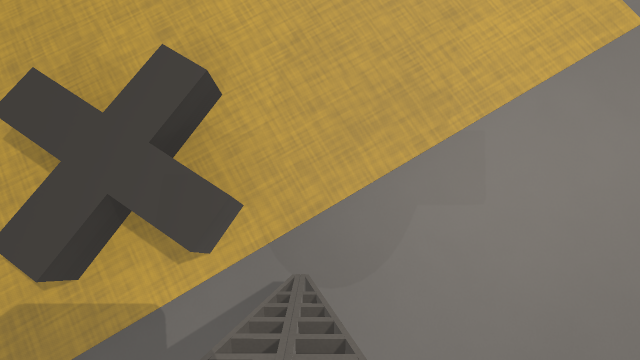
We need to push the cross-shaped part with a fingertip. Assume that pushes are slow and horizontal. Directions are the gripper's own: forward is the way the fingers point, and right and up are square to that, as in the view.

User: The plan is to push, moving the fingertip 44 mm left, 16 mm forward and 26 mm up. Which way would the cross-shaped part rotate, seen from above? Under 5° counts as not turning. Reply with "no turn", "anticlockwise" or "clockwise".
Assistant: no turn
